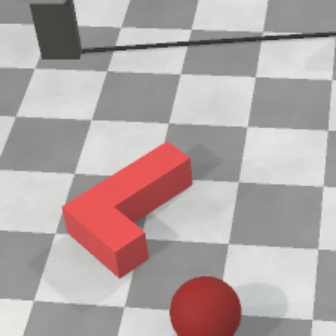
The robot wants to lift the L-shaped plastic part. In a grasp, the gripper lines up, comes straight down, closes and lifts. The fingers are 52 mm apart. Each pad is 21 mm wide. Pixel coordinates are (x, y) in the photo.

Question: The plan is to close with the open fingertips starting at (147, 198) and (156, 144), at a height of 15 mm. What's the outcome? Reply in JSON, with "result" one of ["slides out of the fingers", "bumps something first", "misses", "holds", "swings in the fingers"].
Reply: {"result": "bumps something first"}
